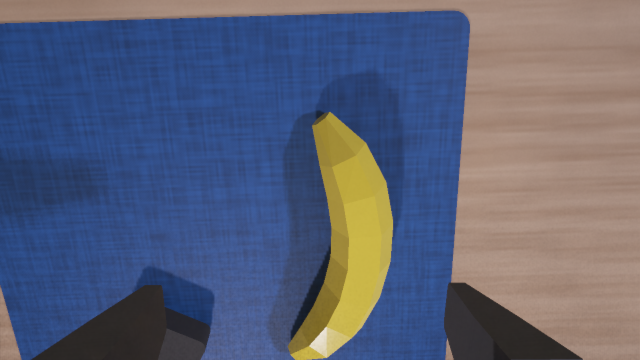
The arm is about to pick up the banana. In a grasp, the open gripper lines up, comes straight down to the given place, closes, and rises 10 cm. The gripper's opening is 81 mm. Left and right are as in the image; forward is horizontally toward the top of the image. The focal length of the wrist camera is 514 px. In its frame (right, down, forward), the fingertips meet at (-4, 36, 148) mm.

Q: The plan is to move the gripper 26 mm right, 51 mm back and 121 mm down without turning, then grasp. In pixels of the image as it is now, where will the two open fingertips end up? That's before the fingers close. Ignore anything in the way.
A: (280, 254) and (428, 253)

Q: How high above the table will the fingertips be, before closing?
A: 8 mm

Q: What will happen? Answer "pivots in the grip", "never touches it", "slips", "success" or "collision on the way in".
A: success

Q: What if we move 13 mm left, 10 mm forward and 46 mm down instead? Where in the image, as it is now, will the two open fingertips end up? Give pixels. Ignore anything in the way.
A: (156, 210) and (379, 209)

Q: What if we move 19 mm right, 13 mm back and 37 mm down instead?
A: (246, 275) and (467, 273)

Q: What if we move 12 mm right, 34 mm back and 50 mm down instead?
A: (235, 305) and (435, 304)

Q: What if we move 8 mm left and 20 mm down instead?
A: (155, 270) and (405, 268)
